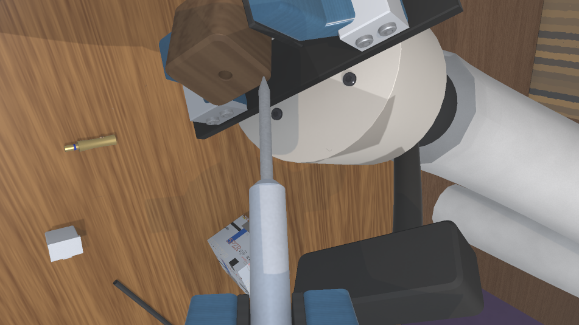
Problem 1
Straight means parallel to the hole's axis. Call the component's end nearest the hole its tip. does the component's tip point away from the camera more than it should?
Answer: no
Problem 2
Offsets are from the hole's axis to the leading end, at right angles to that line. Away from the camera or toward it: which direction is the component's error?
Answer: Toward the camera.
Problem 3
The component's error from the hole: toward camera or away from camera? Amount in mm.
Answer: Toward camera, 2.7 mm.
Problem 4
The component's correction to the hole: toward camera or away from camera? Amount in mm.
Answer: Away from camera, 2.7 mm.
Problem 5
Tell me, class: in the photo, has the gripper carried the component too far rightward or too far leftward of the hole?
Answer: It has carried it too far rightward.
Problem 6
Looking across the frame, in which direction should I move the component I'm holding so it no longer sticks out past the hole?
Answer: To the left.
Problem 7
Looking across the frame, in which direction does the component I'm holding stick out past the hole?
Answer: To the right.
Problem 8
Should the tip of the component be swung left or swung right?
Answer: It should be swung right.
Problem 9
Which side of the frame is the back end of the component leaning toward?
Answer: Right
